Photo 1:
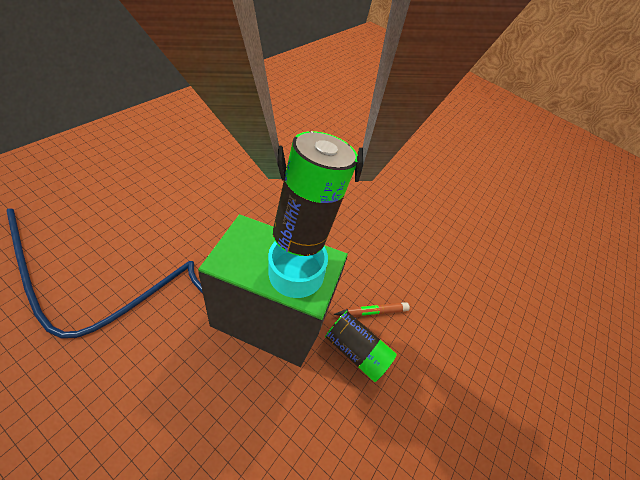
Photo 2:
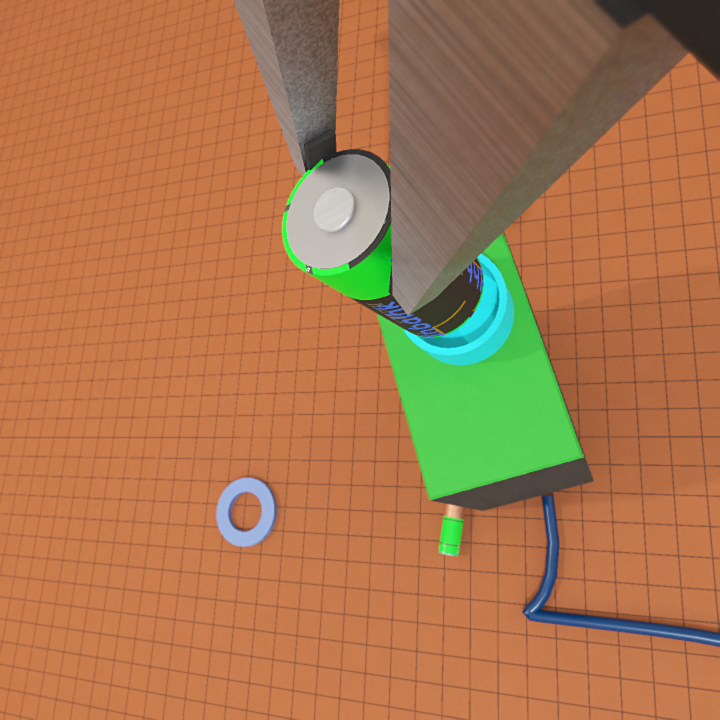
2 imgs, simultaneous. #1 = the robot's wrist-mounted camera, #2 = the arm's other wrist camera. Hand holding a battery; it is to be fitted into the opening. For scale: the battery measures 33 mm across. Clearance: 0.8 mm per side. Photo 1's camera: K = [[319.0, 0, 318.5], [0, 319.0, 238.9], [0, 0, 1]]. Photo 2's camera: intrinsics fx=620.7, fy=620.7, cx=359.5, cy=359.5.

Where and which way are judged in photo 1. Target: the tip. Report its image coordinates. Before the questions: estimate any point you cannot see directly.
(299, 235)
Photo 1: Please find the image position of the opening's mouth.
(298, 256)
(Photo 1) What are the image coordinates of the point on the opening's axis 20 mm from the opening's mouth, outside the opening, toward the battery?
(300, 237)
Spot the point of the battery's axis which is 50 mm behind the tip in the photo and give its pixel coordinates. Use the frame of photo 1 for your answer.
(320, 168)
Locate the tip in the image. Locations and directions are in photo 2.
(435, 289)
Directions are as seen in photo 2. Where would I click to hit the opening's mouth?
(450, 300)
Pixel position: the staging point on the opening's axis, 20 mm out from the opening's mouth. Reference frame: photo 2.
(437, 284)
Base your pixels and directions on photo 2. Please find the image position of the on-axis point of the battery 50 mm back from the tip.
(358, 228)
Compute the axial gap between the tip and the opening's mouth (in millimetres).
19.6 mm
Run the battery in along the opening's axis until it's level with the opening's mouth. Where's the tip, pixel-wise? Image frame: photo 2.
(449, 304)
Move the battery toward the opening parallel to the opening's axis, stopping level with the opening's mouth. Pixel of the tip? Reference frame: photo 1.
(297, 254)
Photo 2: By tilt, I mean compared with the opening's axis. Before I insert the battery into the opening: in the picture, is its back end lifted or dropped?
Lifted
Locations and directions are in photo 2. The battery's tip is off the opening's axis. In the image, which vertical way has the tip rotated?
Down
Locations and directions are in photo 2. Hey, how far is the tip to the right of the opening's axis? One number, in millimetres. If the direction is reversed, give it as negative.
-0.6
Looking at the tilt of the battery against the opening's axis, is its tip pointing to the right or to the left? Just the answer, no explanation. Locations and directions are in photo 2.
Right
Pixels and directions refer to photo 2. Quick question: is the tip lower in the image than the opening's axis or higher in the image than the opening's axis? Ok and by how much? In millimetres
Lower, 1.4 mm
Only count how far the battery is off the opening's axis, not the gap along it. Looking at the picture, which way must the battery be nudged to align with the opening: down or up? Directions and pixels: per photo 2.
Up
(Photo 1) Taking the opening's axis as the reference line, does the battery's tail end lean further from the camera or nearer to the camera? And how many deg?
Further, 7°
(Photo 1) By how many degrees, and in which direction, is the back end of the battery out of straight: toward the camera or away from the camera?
7°, away from the camera
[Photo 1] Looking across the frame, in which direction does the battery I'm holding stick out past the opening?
To the left.
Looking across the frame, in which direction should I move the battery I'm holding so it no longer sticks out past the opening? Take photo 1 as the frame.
To the right.
